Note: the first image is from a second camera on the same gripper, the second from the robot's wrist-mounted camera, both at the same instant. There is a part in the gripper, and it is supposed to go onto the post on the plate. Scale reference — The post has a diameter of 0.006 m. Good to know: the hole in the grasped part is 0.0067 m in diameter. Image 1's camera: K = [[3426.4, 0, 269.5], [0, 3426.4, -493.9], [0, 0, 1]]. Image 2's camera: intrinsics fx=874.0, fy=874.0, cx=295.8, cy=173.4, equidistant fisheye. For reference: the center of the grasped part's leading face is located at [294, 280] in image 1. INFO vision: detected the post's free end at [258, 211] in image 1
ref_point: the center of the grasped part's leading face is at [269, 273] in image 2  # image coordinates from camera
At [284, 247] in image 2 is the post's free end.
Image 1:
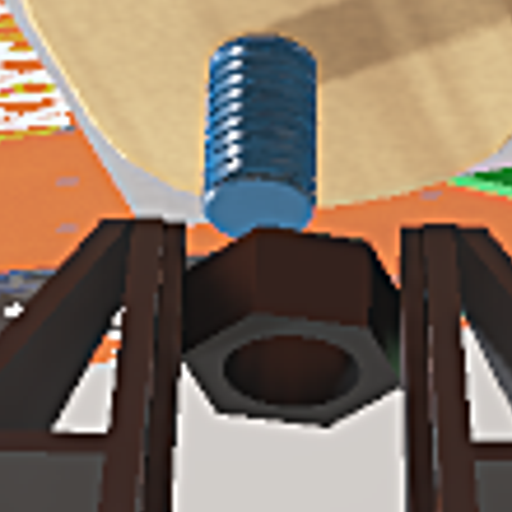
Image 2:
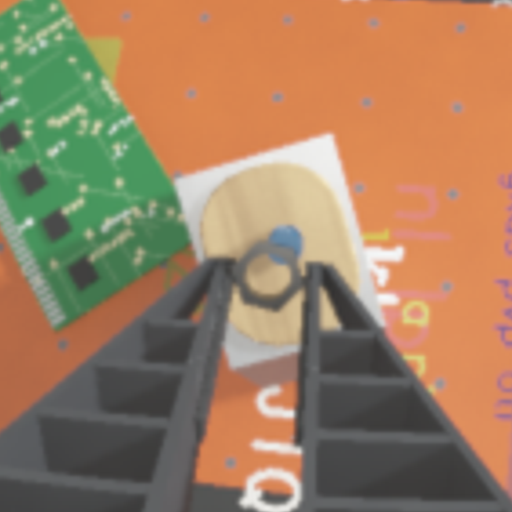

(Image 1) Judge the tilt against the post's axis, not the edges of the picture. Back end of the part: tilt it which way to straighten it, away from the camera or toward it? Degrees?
Toward the camera, 2°
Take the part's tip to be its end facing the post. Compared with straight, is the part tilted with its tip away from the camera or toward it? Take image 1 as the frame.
It's tilted with its tip toward the camera.
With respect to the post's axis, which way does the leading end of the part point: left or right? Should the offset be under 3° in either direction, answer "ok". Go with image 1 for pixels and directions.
ok
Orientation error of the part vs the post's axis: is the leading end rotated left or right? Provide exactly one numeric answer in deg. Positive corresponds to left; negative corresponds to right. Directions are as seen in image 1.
-1
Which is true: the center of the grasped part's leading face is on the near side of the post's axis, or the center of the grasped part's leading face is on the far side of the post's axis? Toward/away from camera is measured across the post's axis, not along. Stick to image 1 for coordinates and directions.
near side
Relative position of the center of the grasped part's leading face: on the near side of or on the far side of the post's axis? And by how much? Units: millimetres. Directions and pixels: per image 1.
near side, 3 mm
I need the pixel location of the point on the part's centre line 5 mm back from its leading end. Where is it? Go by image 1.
[291, 370]
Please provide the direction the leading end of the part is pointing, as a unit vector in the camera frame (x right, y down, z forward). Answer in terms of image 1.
[0.03, -0.71, 0.70]
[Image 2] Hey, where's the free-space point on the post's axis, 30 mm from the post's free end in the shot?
[275, 276]
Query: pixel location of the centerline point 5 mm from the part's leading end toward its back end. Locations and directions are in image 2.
[267, 277]
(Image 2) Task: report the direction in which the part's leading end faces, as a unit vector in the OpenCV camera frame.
[0.01, 0.00, 1.00]
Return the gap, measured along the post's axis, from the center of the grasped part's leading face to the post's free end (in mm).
6 mm
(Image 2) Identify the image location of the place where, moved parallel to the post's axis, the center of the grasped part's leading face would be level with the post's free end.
[271, 267]
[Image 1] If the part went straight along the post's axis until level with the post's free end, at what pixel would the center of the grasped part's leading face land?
[296, 174]
